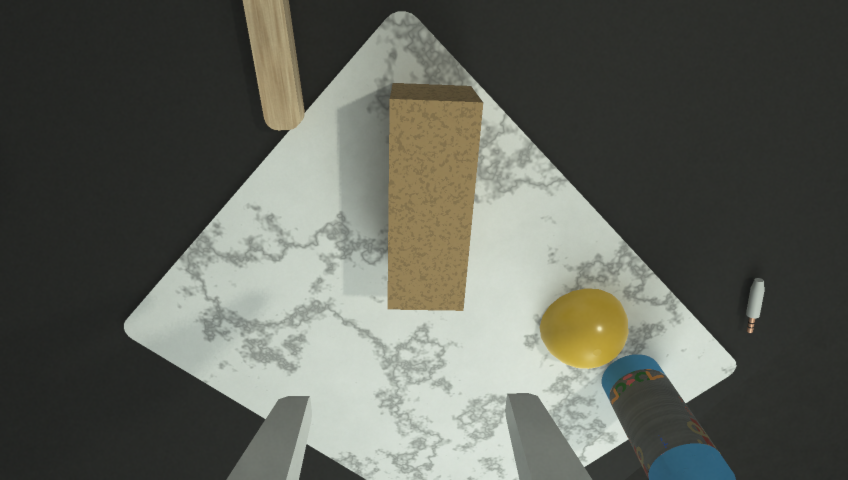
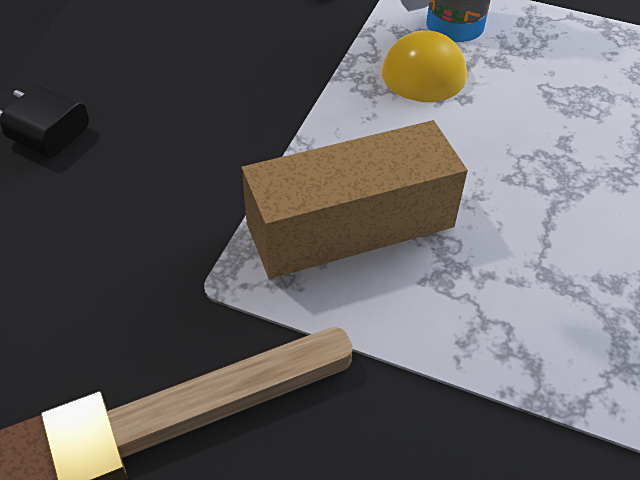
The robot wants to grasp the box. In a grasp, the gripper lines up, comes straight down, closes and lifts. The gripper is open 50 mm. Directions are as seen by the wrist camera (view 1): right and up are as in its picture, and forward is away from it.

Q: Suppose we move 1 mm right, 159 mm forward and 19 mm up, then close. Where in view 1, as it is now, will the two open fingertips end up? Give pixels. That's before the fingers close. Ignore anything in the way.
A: (377, 279) and (462, 279)

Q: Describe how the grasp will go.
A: It's held firmly, and lifts cleanly.

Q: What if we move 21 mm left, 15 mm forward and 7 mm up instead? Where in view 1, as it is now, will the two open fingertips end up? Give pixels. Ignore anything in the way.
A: (248, 361) and (423, 359)

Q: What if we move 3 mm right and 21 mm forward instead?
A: (336, 380) and (503, 378)

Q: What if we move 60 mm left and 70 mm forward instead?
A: (201, 344) and (326, 343)

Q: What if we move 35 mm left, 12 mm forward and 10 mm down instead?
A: (195, 425) and (374, 423)
